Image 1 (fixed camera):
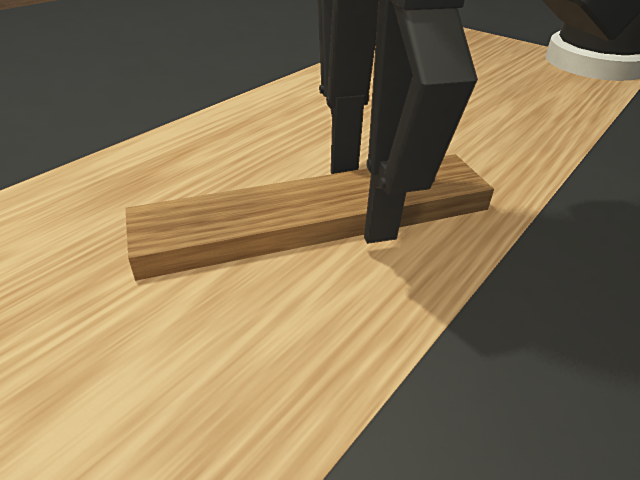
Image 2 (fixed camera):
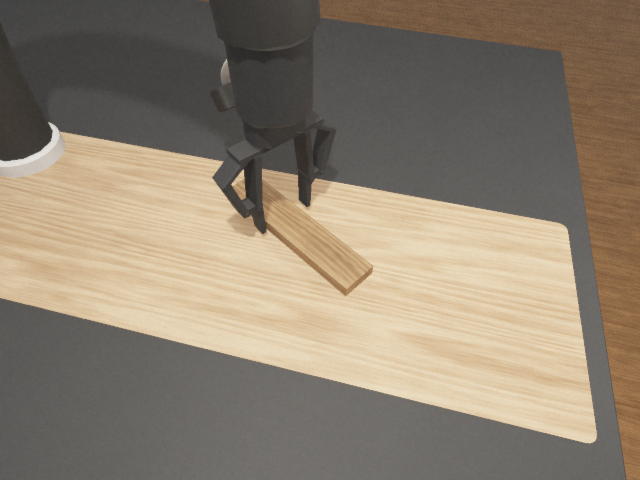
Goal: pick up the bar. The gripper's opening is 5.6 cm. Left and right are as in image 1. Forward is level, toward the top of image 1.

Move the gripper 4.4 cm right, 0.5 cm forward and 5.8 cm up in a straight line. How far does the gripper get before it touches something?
All the way
